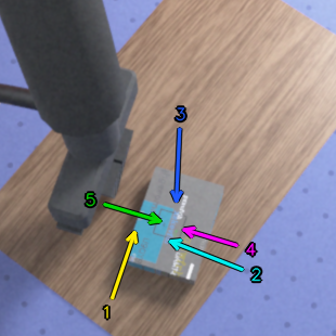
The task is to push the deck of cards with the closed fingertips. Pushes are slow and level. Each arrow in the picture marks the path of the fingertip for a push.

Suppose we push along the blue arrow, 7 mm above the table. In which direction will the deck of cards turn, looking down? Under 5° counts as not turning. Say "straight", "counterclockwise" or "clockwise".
straight
